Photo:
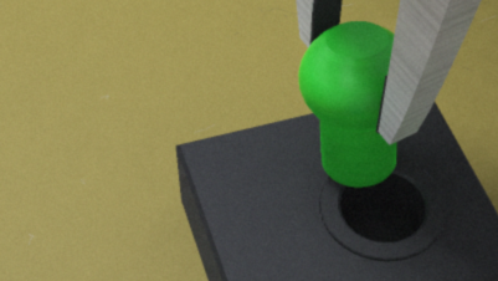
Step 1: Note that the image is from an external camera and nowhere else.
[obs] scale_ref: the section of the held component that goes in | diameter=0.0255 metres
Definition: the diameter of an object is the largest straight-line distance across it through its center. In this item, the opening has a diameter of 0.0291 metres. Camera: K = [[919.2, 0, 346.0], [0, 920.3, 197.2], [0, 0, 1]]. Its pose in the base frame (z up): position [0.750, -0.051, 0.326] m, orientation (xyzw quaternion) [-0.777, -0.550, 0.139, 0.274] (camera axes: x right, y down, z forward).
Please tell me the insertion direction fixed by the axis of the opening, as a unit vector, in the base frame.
[0.00, 0.00, -1.00]
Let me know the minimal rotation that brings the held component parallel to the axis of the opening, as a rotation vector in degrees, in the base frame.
[-2, 11, 0]
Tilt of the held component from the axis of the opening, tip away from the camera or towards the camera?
Towards
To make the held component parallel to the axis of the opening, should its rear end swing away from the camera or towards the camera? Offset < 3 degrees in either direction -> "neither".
Towards
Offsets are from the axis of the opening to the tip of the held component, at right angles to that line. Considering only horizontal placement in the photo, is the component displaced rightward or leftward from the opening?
It's displaced leftward.
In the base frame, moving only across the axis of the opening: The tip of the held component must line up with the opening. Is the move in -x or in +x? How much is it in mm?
16 mm +x
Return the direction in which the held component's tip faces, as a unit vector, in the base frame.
[0.19, 0.04, -0.98]
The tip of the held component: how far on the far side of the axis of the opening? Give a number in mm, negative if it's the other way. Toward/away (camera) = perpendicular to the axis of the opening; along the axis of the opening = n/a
13
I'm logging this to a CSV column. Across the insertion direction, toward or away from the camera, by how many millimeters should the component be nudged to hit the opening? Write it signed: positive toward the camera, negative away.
13
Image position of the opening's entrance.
(383, 204)
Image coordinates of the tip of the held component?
(359, 162)
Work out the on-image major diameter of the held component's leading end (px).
71
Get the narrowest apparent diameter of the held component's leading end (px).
48
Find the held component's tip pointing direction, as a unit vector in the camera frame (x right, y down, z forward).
[0.02, 0.70, 0.71]
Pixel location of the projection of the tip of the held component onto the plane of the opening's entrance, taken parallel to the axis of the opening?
(358, 169)
